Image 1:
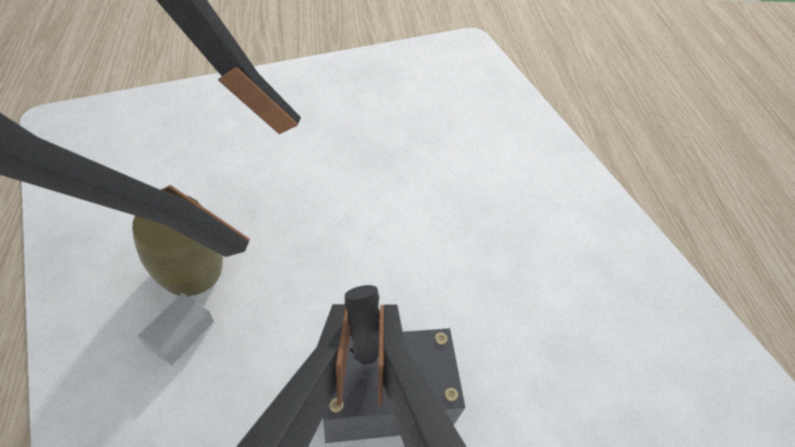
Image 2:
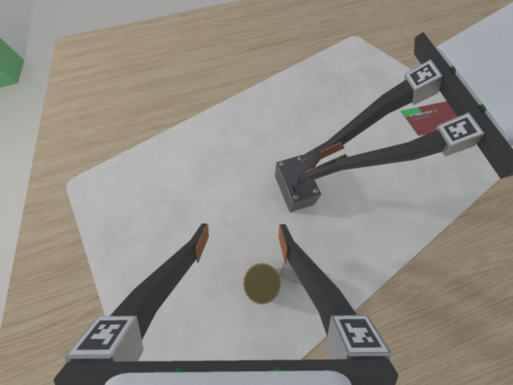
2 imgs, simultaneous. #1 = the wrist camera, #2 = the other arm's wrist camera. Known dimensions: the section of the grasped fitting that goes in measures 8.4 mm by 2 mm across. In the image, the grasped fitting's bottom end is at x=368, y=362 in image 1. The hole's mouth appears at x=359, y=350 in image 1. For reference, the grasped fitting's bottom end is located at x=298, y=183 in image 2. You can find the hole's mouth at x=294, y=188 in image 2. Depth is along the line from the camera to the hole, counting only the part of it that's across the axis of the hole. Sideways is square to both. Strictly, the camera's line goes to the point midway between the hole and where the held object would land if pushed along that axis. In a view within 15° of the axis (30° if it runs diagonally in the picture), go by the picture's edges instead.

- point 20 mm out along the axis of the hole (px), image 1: x=361, y=331
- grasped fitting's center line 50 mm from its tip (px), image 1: x=363, y=316
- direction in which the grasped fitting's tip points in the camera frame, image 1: [-0.01, 0.55, 0.83]
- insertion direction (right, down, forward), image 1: [-0.09, 0.59, 0.80]
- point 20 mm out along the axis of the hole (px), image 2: x=296, y=180
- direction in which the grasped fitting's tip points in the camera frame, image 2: [-0.03, 0.34, 0.94]
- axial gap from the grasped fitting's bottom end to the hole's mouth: 3.2 mm
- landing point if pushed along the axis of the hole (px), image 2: x=298, y=184
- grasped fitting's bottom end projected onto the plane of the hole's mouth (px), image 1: x=368, y=365
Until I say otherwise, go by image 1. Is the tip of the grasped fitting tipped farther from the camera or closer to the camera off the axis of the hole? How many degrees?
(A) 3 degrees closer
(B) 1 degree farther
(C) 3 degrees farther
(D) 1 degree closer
C
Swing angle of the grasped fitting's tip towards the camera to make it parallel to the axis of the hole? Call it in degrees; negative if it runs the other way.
3
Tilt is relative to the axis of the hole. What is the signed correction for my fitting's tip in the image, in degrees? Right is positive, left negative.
-4°
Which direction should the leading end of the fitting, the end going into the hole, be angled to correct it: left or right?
left
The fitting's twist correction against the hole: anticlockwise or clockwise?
The twist correction is clockwise.
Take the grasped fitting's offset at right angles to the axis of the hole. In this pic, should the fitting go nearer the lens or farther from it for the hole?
Farther
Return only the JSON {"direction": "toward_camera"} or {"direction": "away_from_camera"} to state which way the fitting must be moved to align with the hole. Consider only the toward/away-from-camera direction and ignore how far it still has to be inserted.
{"direction": "away_from_camera"}
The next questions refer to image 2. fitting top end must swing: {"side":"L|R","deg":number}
{"side":"L","deg":5}
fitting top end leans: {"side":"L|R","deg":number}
{"side":"R","deg":5}
